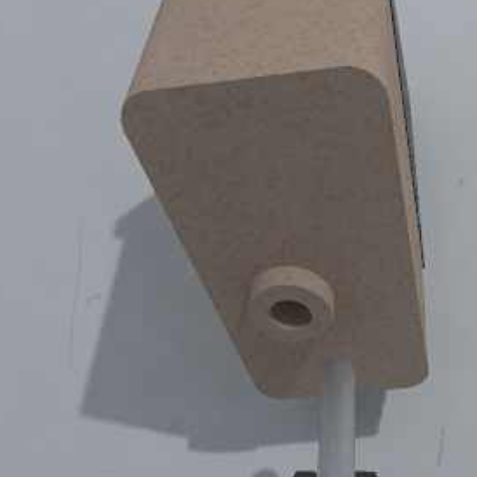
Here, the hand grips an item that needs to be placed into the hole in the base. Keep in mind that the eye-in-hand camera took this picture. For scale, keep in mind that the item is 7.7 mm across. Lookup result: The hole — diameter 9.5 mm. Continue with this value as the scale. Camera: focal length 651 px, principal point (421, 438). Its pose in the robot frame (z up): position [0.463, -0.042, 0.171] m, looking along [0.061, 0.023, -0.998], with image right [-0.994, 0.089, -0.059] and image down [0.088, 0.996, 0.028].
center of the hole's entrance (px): (290, 315)
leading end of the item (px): (338, 360)
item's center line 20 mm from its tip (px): (337, 429)
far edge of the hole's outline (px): (290, 329)
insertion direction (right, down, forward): [-0.04, -0.84, 0.54]
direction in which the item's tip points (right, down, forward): [-0.06, -0.82, 0.58]
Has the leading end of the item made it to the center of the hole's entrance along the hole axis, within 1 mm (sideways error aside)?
no
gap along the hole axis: 5 mm
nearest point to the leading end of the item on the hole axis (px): (289, 331)
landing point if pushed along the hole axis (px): (338, 344)
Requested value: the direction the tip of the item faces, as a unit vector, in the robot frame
[0.02, -0.80, -0.59]
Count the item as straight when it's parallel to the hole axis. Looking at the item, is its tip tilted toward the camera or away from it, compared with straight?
away
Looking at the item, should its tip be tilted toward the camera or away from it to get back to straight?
toward
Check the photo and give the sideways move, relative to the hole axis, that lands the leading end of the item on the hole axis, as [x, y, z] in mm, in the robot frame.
[8.7, -6.3, 9.3]
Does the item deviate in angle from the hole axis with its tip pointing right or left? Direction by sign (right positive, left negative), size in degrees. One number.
-1
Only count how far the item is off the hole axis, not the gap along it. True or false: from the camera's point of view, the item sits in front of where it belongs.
False
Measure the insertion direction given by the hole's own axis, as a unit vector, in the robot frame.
[0.00, -0.83, -0.56]
